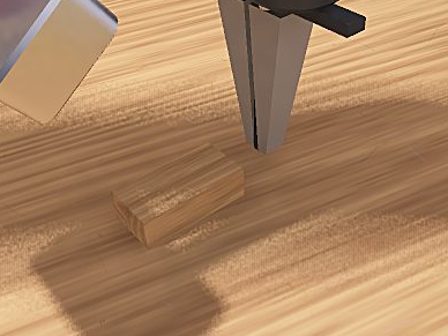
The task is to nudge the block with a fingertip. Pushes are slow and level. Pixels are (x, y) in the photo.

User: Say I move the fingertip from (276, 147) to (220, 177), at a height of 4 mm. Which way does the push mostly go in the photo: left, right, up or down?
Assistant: left

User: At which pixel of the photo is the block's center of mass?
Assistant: (179, 192)

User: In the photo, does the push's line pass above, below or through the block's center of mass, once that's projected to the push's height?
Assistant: Through it

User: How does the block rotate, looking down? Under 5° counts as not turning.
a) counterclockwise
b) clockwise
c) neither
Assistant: c
